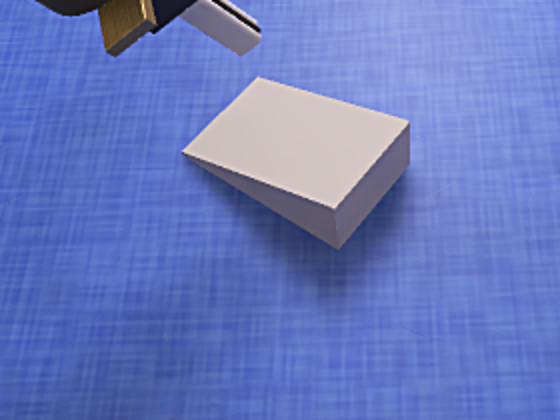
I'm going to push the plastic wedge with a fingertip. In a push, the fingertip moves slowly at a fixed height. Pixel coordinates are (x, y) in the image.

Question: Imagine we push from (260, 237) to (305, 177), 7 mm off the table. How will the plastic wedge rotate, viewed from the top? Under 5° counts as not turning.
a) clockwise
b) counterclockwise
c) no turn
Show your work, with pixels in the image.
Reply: In the image, it goes mostly up.
The center of mass is at (315, 158). Projected to the push's height, it's at (316, 163).
The push's line passes through the center of mass.
Pushing up, through the center of mass, slides it with almost no turn.
Answer: c
